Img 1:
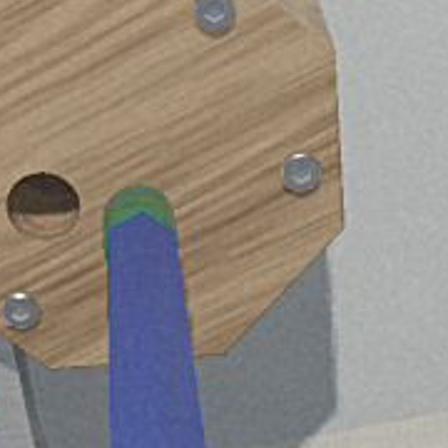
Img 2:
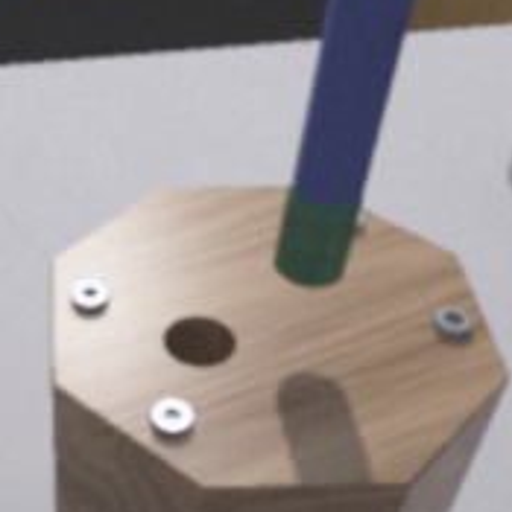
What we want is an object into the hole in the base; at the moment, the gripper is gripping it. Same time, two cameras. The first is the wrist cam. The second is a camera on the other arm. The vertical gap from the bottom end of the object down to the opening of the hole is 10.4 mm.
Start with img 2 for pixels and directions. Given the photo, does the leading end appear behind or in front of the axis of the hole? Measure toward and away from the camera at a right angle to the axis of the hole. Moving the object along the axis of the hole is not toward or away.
Behind
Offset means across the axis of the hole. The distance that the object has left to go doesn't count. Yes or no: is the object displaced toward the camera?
No
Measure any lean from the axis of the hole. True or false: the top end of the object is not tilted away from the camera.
False
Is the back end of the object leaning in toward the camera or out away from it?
away
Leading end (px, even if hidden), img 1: [138, 217]
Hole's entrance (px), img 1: [43, 207]
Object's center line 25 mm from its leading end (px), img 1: [143, 283]
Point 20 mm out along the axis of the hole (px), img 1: [32, 270]
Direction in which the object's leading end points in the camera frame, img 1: [-0.01, -0.34, 0.94]
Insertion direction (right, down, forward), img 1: [0.02, -0.43, 0.90]
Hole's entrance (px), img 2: [199, 341]
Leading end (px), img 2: [307, 272]
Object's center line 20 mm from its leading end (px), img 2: [340, 128]
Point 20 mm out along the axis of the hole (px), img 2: [214, 221]
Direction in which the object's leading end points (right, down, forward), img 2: [-0.04, 0.76, 0.65]
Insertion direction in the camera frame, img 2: [0.01, 0.69, 0.72]
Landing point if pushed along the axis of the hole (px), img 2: [294, 331]
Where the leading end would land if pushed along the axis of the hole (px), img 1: [139, 186]
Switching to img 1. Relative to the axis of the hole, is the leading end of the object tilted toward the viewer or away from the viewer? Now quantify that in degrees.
6° away
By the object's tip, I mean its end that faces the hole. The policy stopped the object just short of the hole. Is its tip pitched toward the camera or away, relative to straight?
Its tip is pitched away from the camera.
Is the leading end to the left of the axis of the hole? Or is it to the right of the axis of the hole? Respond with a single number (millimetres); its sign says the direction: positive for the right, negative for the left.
12.2
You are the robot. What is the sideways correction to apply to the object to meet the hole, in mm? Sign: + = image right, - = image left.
-12.2 mm
